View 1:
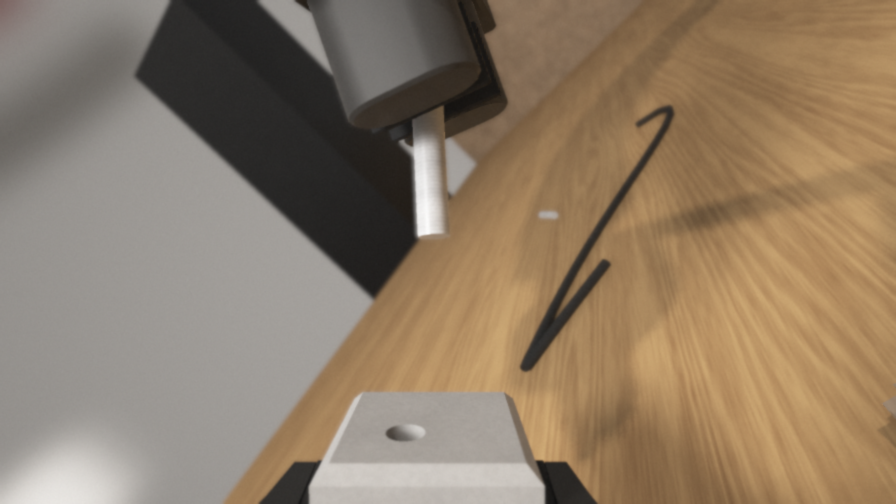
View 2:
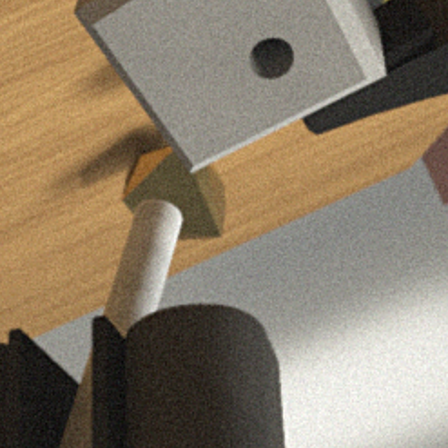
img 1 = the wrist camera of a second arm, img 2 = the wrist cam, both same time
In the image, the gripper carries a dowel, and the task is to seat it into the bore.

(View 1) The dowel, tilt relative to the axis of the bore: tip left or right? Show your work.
Tip at (434, 236)
20 mm back along its center line: (428, 125)
If it were straight, that would be at (434, 117)
The difference has a component of 4.9 px left
At about 5.78 px/mm, that's 4.9 / 5.78 = 0.8 mm
Its tail end leans asin(0.8 / 20) = 2° that way, so its tip points right
Answer: Right
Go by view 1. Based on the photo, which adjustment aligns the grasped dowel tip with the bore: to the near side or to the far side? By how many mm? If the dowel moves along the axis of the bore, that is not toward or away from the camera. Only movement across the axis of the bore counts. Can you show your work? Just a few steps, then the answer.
View 1: tip at (434, 236), bore at (405, 432)
View 2: tip at (158, 215), bore at (271, 58)
Let g be the gap along the axis, d the offset away from view 1's camera, and s the offset to the right in view 1
s ≈ 4.7 mm
In view 1 it looks 31.4 mm out along the axis: 0.92 g + 0.4 d - 0.01 s = 31.4
In view 2 it looks -13.2 mm across the axis (right is positive): -0.87 d - 0.5 s = -13.2
Solving: g = 28.8 mm, d = 12.5 mm
Answer: Near side, 12.5 mm
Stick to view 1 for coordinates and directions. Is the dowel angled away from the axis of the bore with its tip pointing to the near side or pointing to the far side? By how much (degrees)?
Near side, 13°
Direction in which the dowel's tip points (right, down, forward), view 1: [0.05, 0.99, -0.15]
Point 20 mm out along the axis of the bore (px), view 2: (272, 147)
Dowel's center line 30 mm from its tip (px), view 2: (91, 436)
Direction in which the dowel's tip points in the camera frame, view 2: [0.26, -0.85, 0.45]
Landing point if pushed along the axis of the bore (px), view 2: (173, 81)
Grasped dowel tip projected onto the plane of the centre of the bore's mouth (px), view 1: (434, 401)
